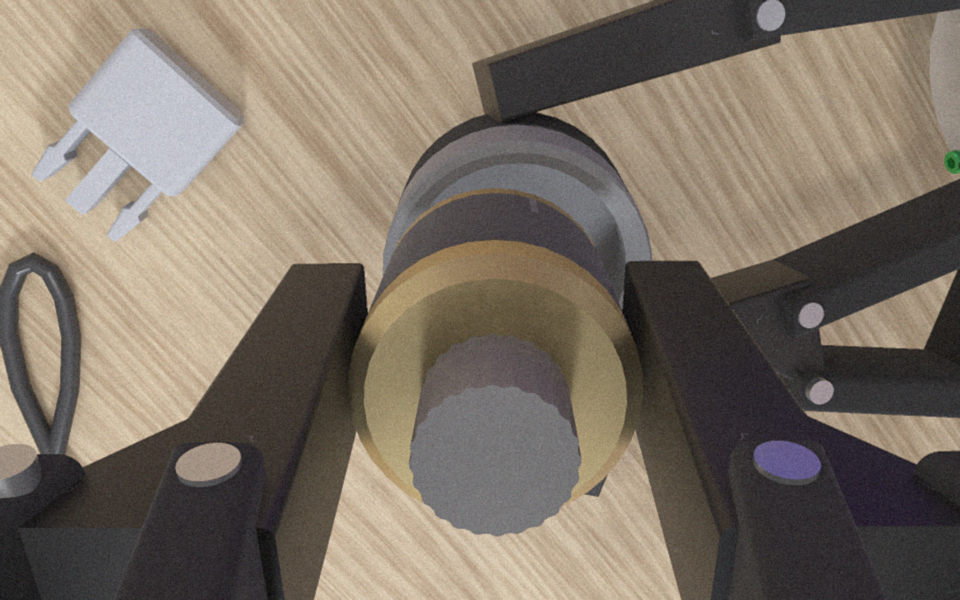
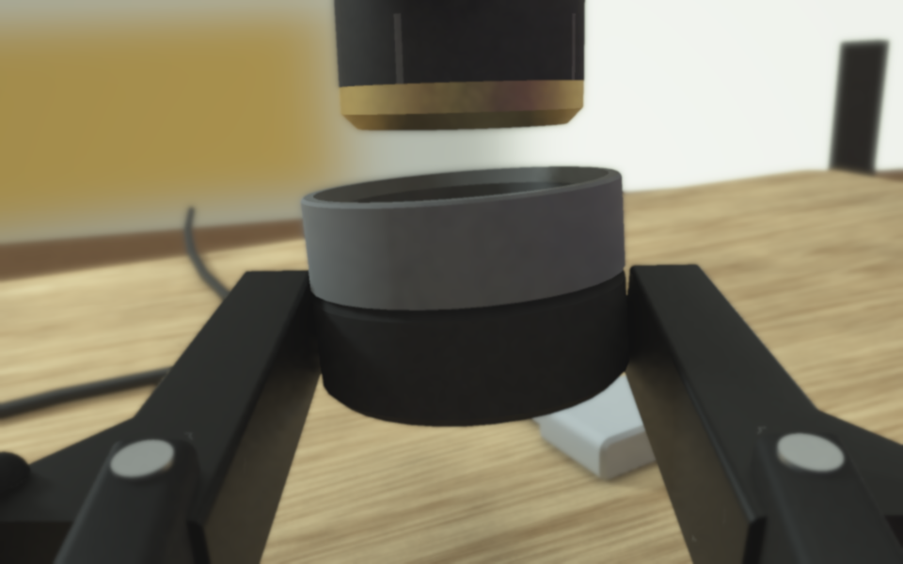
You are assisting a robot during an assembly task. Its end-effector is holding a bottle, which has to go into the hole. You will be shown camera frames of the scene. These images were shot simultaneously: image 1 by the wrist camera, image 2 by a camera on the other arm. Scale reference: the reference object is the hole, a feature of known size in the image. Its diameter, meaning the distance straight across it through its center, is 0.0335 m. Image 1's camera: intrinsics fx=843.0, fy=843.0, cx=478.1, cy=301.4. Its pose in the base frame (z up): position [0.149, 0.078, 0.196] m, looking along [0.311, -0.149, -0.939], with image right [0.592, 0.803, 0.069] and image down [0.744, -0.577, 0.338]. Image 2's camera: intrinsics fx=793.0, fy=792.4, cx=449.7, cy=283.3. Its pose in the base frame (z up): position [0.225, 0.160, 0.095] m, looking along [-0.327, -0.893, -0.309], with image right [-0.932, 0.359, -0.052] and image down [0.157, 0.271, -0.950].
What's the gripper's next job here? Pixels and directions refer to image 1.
Tilt the bottle's tail end 3° further from the camera, pivoting on its leading end. Move the bottle 3 mm to the right. Then push it straight in.
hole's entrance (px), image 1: [517, 275]
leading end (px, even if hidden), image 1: [495, 293]
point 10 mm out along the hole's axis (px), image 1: [518, 301]
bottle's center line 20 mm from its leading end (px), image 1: [495, 347]
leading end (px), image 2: [462, 126]
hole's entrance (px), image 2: [460, 182]
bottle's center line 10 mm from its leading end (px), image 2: [460, 46]
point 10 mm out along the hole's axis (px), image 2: [453, 102]
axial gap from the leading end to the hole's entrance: 7 mm
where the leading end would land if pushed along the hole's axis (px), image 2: [466, 179]
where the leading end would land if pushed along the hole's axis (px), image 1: [495, 275]

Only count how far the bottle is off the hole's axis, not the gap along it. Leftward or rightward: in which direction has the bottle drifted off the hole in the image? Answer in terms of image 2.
Rightward

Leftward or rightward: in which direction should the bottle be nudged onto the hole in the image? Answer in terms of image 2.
Leftward
